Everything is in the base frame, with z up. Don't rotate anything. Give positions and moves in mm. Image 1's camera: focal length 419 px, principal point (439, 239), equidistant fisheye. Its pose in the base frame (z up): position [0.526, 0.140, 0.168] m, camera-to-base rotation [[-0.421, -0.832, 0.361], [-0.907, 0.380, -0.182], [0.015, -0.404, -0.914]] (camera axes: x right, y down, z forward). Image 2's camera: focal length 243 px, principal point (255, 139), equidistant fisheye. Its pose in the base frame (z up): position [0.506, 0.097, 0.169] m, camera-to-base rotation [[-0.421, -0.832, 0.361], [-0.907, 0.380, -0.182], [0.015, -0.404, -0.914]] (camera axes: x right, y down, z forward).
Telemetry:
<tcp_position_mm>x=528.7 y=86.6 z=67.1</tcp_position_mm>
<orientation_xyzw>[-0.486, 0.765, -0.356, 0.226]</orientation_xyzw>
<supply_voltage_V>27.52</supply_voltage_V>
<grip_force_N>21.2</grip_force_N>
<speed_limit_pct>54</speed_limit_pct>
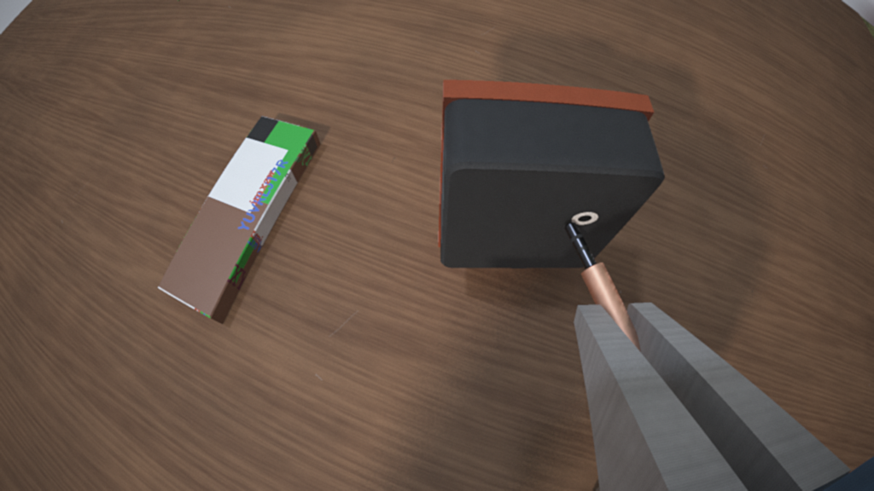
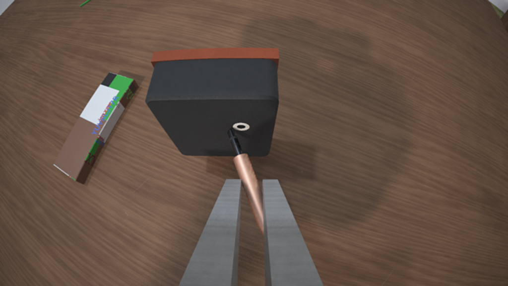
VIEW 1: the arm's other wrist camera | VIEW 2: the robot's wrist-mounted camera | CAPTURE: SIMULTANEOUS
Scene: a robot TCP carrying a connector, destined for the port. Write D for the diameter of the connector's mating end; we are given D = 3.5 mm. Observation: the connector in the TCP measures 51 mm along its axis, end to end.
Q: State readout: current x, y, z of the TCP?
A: x=528.7 y=86.6 z=67.1
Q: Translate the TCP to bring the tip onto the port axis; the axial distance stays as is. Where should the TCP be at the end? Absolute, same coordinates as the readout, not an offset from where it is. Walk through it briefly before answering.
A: Now at x=528.7 y=86.6 z=67.1
Move by x=-2.1 y=-4.4 z=0.2
x: 528.7 - 2.1 = 526.6
y: 86.6 - 4.4 = 82.2
z: 67.1 + 0.2 = 67.3
So: x=526.6 y=82.2 z=67.3
